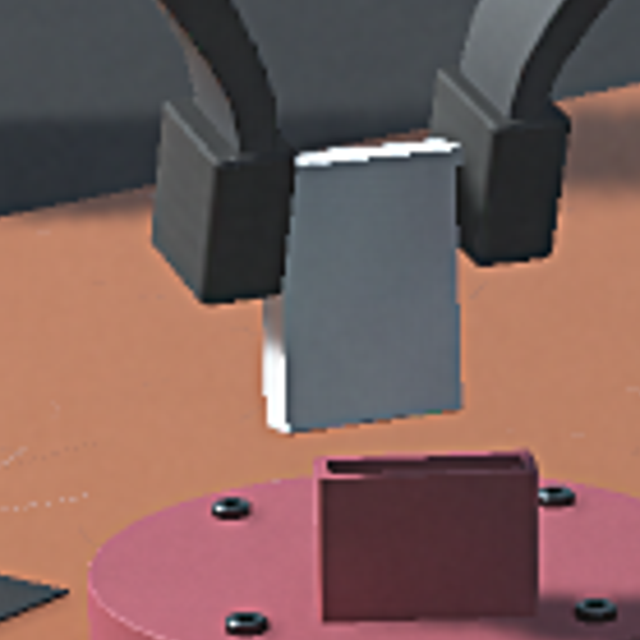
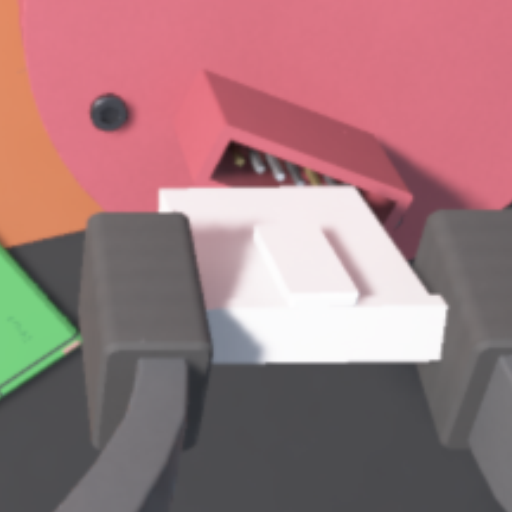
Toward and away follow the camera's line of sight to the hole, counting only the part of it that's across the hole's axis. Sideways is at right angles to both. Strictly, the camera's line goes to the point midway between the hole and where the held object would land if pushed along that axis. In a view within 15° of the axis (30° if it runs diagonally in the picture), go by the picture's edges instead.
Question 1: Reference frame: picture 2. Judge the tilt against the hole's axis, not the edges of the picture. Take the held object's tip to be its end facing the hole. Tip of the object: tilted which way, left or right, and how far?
2° to the left
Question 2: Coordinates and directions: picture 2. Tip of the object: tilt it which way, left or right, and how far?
2° to the right
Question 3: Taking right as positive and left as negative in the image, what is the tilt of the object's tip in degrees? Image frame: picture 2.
-2°
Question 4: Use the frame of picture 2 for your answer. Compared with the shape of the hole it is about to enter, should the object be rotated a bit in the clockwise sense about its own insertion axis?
Yes
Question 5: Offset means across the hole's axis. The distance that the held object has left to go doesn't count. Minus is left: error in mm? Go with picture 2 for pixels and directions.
-6 mm
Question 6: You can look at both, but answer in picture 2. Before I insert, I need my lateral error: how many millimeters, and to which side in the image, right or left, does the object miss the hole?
6 mm, left
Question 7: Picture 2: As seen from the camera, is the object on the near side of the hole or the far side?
near
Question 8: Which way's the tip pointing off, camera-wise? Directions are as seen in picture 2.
Away from the camera.
